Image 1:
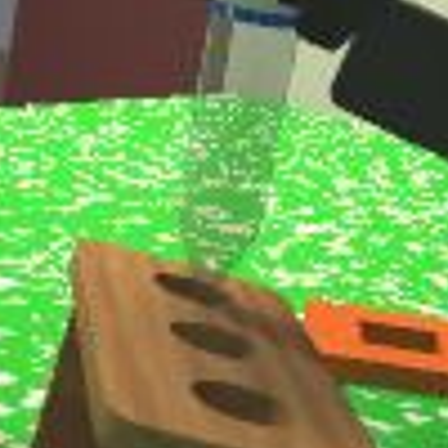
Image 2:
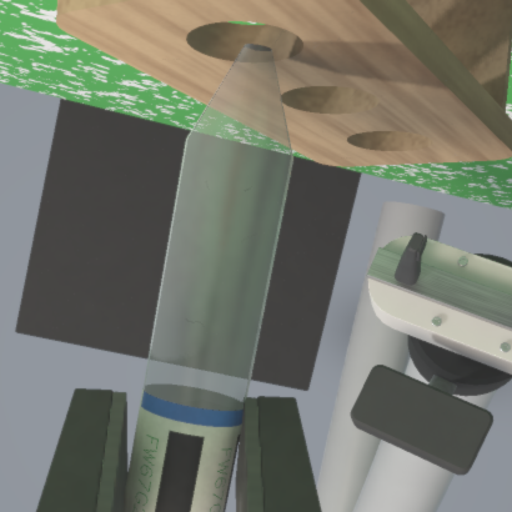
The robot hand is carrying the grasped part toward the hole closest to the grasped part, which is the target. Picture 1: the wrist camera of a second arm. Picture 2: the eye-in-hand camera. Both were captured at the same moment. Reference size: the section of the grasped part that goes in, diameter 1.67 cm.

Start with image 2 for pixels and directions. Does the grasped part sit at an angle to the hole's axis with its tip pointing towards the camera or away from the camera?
Towards
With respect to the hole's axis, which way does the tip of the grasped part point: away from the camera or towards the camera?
Towards
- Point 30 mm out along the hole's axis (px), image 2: (227, 243)
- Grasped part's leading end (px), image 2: (258, 47)
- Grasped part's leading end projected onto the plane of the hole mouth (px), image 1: (205, 294)
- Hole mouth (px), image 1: (195, 290)
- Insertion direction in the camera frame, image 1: [-0.32, 0.92, 0.22]
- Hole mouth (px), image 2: (244, 43)
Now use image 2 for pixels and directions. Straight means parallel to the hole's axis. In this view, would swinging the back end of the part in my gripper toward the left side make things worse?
Yes
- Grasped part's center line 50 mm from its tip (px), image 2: (198, 370)
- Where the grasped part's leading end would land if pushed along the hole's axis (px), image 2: (258, 44)
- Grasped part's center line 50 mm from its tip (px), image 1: (252, 41)
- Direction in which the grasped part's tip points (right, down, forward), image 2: [0.17, -0.97, -0.17]
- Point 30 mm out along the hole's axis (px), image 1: (243, 145)
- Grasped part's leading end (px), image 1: (205, 292)
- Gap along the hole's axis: 0.5 mm
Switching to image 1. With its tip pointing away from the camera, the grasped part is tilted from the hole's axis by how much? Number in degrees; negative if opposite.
+4.7
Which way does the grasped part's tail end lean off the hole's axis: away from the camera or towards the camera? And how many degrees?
Towards, 4.7°
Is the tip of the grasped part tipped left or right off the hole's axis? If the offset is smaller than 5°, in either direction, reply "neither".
Right
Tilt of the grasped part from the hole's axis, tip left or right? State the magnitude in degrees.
Right, 7.5°
